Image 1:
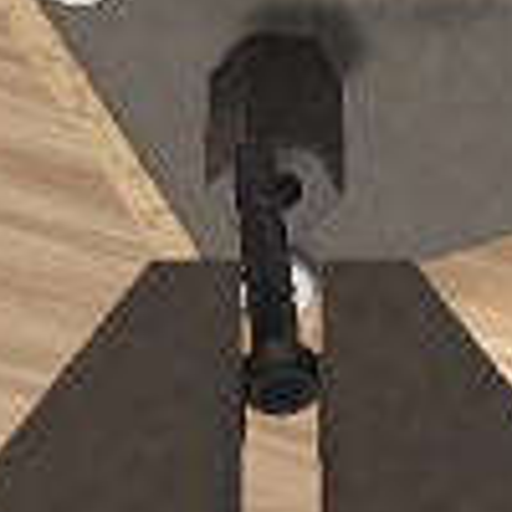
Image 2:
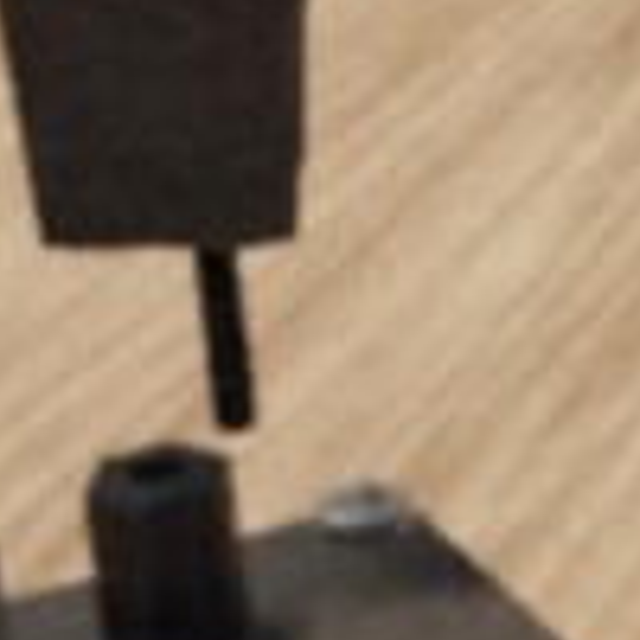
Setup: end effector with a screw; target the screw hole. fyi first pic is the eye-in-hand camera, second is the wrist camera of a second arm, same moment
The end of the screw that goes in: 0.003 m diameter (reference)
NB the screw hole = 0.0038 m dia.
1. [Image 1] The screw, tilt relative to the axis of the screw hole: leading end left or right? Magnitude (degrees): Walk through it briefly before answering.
Leading end at (253, 154)
20 mm back along its center line: (281, 387)
If it were straight, that would be at (248, 388)
The difference has a component of 32.7 px right
At about 17.43 px/mm, that's 32.7 / 17.43 = 1.9 mm
Its back end leans asin(1.9 / 20) = 5° that way, so its leading end points left
=> 5° left

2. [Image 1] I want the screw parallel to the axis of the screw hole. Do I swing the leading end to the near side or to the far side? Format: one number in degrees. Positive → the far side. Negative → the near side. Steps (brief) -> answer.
If it were straight, the screw would be seen about 42° from end-on
It's seen about 42° from end-on
Its back end leans 42 - 42 = 0°
=> 0

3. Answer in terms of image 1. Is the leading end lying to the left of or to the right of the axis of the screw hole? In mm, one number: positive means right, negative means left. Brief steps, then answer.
Leading end at (253, 154), screw hole at (275, 191)
Gap along the axis ≈ 1.9 mm
Pushed straight in, it lands at (253, 135)
Its miss has a component of 22.5 px left
Scale that way ≈ 15.08 px/mm
Offset = 22.5 / 15.08 = 1.5 mm
=> -1.5

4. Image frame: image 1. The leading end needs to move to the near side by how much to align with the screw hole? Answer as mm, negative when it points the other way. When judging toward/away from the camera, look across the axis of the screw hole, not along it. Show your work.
Image 1: leading end at (253, 154), screw hole at (275, 191)
Image 2: leading end at (236, 424), screw hole at (156, 469)
Let g be the gap along the axis, d the offset away from image 1's camera, and s the offset to the right in image 1
s ≈ -1.5 mm
In image 1 it looks -2.4 mm out along the axis: 0.68 g + 0.73 d + 0.01 s = -2.4
In image 2 it looks 5.1 mm across the axis (right is positive): -0.99 d - 0.14 s = 5.1
Solving: g = 1.8 mm, d = -4.9 mm
=> -4.9

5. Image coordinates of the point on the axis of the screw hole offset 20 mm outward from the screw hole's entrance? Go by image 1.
(273, 421)

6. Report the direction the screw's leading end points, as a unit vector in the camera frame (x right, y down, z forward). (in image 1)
[-0.09, -0.62, 0.78]

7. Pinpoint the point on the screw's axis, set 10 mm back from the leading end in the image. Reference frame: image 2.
(218, 279)

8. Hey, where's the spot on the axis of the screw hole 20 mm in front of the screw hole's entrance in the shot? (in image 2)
(116, 159)

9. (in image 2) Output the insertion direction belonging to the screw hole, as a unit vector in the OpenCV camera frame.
[0.06, 0.94, 0.34]

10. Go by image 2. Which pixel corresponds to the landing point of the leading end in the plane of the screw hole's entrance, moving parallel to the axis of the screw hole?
(240, 452)

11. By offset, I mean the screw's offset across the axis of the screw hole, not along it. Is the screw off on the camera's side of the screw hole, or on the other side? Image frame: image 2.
the other side
